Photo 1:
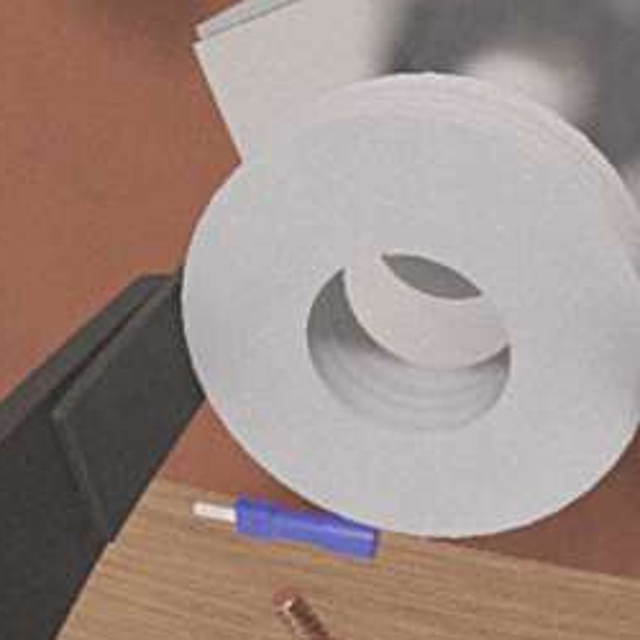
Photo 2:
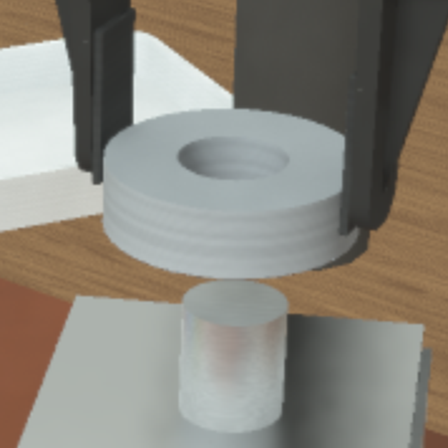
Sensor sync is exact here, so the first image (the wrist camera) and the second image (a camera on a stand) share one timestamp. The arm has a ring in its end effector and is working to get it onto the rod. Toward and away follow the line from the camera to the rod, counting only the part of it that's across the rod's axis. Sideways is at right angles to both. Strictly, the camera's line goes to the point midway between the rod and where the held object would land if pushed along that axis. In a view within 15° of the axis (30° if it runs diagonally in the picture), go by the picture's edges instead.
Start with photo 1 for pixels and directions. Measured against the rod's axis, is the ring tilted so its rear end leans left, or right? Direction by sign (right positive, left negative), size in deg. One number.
0.0
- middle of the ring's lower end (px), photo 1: x=435, y=286
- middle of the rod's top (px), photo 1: x=448, y=227
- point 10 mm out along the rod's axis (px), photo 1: x=432, y=258
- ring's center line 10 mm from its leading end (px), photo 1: x=416, y=327
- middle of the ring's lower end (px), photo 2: x=230, y=224
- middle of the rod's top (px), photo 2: x=235, y=302
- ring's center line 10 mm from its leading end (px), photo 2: x=232, y=180
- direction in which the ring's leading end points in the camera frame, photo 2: [0.01, 0.88, 0.48]
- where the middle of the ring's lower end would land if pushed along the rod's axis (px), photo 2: x=226, y=300
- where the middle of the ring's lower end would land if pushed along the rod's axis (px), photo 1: x=462, y=228
